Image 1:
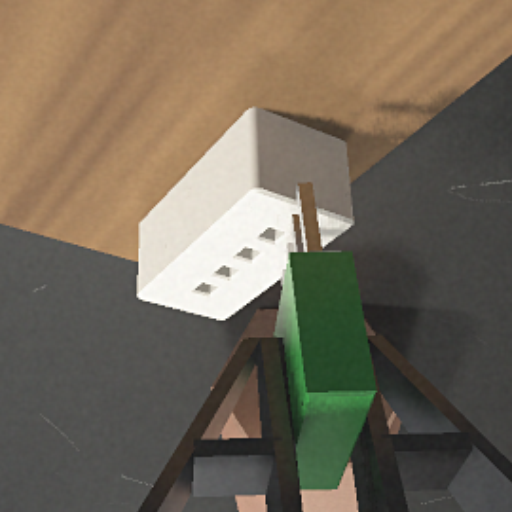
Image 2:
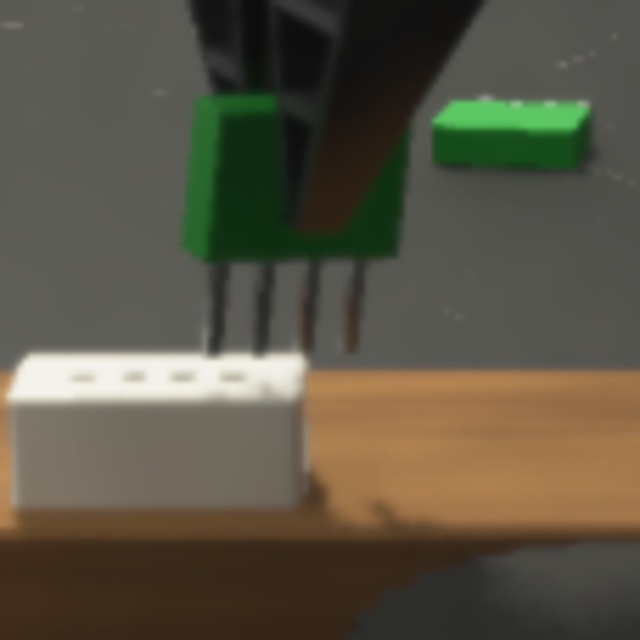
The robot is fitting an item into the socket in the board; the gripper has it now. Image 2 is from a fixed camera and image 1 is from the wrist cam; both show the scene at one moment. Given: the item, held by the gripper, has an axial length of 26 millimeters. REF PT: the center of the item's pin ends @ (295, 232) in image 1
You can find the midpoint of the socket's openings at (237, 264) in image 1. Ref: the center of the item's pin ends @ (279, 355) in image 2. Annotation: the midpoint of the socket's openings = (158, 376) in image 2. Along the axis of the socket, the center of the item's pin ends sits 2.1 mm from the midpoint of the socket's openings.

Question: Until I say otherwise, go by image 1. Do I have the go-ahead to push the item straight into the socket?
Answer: Not yet. Swing the item's back end 3° left and 6° to the far side, pivoting on its tip. Roll it 28° clockwise, as seen from its back end. Move the item 6.9 mm left and 10.2 mm to the far side. Then slide it straight in.
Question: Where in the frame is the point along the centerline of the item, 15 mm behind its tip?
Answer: (310, 347)
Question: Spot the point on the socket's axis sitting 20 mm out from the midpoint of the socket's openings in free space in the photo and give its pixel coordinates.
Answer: (241, 417)
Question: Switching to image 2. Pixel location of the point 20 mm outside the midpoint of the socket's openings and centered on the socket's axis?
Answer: (152, 185)
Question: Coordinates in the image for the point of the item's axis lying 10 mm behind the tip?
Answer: (289, 259)
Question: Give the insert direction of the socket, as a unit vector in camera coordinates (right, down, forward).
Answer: [0.03, 0.97, 0.26]
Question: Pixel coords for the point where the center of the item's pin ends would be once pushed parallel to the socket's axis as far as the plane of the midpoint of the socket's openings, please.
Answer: (279, 375)
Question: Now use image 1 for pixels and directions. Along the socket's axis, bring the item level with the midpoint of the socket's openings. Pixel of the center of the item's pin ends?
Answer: (294, 217)
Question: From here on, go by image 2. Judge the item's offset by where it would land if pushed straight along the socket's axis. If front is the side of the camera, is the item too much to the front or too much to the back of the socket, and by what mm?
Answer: Too much to the front, 0.8 mm.
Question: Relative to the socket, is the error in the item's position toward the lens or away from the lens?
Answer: Toward the lens
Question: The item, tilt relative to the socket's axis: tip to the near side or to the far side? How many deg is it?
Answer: Near side, 1°
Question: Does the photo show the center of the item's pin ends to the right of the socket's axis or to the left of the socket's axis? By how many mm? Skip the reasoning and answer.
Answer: Right, 12.3 mm
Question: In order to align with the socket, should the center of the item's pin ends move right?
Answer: No
